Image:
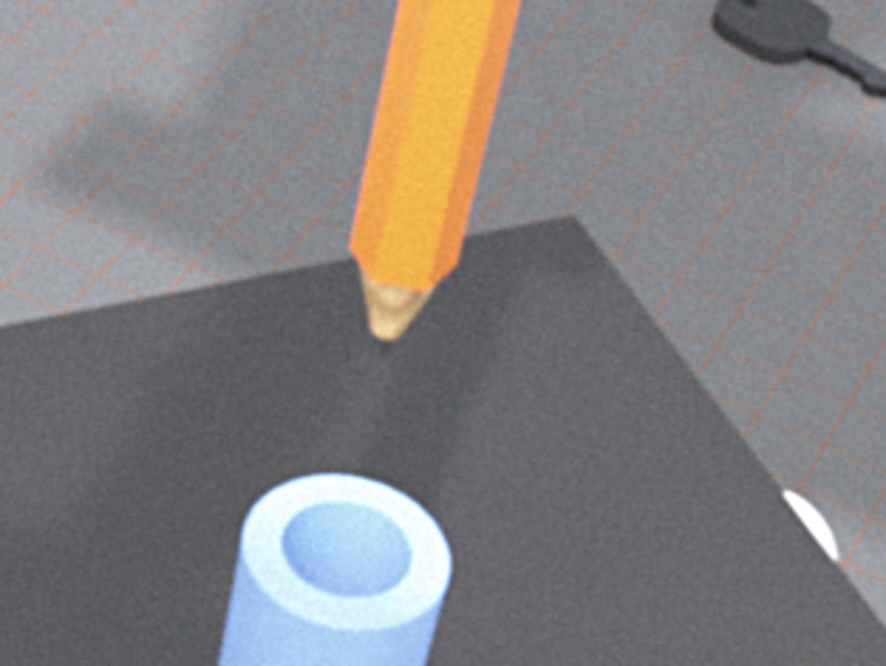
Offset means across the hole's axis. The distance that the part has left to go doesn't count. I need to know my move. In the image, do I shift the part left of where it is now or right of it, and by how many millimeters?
Right of it, 1 mm
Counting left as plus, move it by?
-1 mm
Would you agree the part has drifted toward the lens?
No
